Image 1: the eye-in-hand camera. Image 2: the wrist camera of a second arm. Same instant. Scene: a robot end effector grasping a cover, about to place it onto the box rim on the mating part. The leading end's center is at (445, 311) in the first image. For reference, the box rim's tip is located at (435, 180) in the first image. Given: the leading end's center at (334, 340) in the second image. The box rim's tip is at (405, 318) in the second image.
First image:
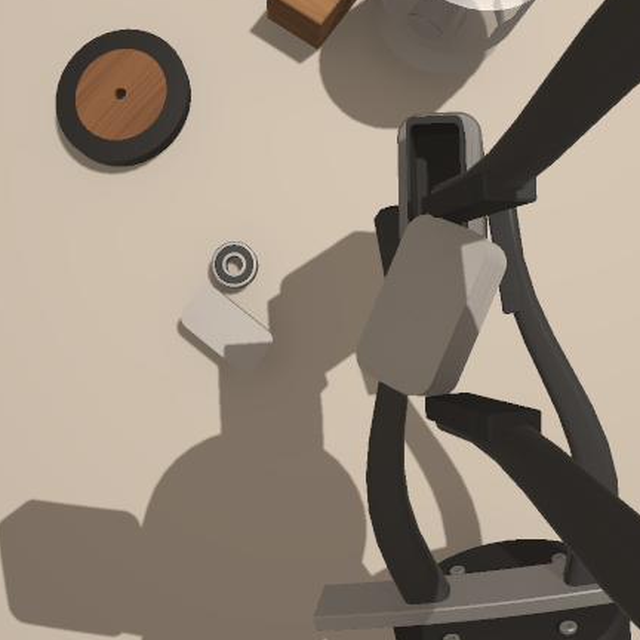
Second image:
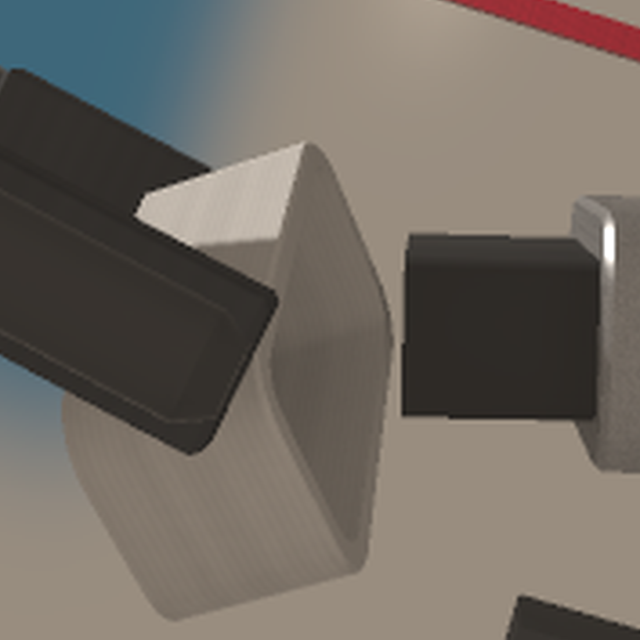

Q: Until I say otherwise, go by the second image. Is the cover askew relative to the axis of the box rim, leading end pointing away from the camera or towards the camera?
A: towards
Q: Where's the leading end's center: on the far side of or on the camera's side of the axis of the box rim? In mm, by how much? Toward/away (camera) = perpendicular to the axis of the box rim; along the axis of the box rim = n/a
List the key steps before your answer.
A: Leading end at (334, 340), box rim at (405, 318)
Gap along the axis ≈ 4.4 mm
Pushed straight on, it lands at (399, 342)
Its miss has a component of 5.3 px towards the camera
Scale that way ≈ 0.19 px/mm
Offset = 5.3 / 0.19 = 27.9 mm
Final answer: 27.9 mm to the camera's side
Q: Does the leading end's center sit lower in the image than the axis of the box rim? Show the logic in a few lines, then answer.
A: Leading end at (334, 340), box rim at (405, 318)
Gap along the axis ≈ 4.4 mm
Pushed straight on, it lands at (399, 342)
Its miss has a component of 24.3 px down in the image
Scale that way ≈ 13.4 px/mm
Offset = 24.3 / 13.4 = 1.8 mm
Final answer: yes
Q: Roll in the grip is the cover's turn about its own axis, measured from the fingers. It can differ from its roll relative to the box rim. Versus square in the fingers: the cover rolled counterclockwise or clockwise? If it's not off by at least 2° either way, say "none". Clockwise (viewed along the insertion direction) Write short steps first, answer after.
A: Across its leading end, its midline runs from (284, 228) to (382, 445)
Square in the fingers, that would run from (294, 212) to (375, 466)
So it's rolled about 23° clockwise
Final answer: clockwise
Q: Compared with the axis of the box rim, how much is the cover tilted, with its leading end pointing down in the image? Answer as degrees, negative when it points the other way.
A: -17
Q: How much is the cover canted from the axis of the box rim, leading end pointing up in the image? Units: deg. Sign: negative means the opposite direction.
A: 17
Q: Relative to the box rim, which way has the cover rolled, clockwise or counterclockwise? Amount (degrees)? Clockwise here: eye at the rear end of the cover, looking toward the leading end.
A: 24° clockwise
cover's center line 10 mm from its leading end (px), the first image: (425, 305)
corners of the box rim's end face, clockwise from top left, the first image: (405, 116), (462, 114), (466, 244), (408, 246)
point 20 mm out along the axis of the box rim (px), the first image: (426, 168)
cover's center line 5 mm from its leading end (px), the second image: (267, 360)
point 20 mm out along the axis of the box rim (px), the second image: (166, 312)
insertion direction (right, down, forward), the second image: [0.98, 0.02, 0.19]
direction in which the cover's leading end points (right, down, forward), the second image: [0.96, -0.27, -0.04]
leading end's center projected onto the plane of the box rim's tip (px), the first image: (446, 310)
